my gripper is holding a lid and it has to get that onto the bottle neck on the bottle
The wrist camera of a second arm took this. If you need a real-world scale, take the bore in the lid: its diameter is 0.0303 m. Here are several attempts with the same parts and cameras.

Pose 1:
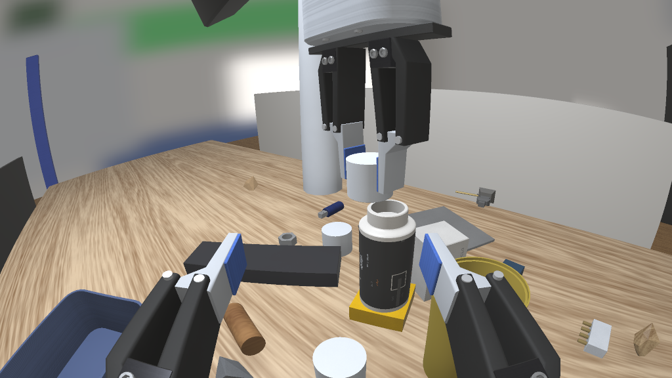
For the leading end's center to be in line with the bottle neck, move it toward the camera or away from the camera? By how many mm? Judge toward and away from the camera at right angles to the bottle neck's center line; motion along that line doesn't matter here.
toward, 12.7 mm
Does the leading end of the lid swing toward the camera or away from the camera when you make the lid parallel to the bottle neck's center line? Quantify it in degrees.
0 degrees
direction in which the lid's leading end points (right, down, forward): [0.05, 0.94, 0.34]

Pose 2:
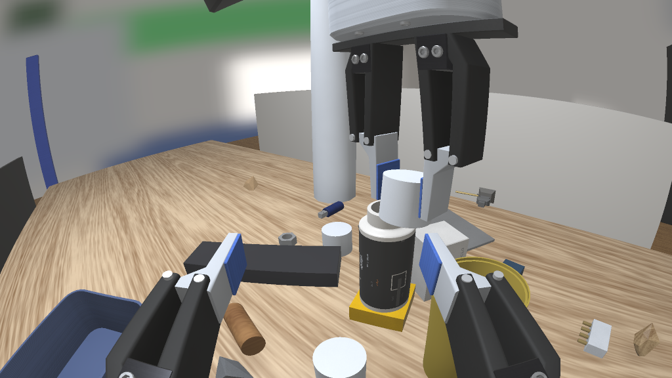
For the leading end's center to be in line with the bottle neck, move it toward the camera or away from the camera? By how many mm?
away, 20.8 mm
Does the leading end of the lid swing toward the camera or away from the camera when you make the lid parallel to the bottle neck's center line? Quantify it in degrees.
away, 6 degrees
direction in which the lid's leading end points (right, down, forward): [-0.05, 0.96, 0.26]
